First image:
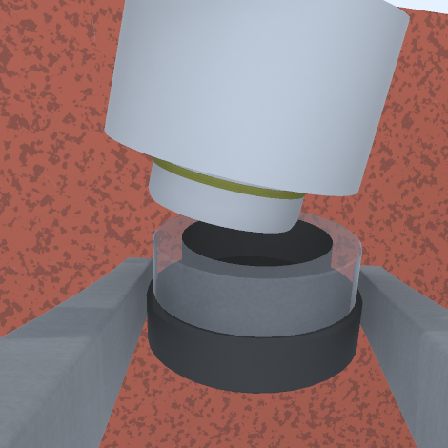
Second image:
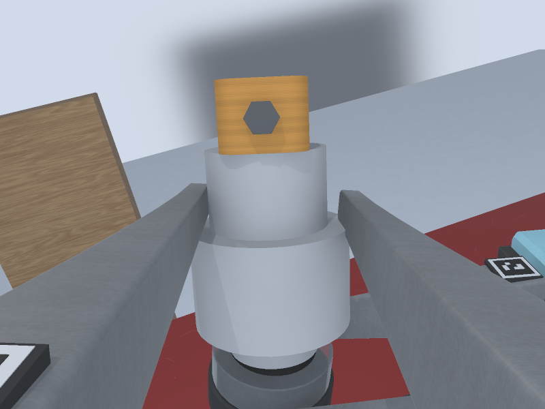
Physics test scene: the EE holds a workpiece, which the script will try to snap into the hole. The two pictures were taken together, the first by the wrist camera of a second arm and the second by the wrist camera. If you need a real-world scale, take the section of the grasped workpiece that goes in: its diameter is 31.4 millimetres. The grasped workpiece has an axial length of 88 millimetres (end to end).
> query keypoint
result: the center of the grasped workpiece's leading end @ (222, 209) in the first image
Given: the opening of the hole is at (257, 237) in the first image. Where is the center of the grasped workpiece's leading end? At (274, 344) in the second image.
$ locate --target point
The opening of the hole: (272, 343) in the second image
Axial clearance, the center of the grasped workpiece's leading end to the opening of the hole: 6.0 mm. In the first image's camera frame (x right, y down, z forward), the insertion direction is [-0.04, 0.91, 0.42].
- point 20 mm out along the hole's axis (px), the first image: (262, 142)
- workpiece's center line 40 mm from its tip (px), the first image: (269, 3)
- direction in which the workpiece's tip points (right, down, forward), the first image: [-0.23, 0.92, 0.32]
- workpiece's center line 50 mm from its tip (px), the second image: (267, 202)
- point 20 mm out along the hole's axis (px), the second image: (275, 297)
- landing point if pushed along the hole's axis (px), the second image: (273, 358)
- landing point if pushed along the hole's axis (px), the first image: (221, 236)
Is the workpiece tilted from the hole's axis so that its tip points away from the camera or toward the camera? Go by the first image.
toward
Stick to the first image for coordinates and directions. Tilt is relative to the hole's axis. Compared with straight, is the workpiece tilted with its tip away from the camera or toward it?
It's tilted with its tip toward the camera.
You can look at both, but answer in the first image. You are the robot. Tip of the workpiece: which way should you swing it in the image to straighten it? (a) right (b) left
a
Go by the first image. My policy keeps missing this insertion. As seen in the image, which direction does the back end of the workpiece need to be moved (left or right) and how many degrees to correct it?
Left, 11 degrees
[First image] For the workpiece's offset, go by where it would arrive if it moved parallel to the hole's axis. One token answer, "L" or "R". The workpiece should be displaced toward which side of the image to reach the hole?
R
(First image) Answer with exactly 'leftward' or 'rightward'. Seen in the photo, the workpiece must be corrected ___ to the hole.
rightward
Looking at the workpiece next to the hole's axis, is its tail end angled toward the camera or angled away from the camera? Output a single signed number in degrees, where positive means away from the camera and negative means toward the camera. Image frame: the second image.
11
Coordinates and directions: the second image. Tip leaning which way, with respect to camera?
Toward the camera.
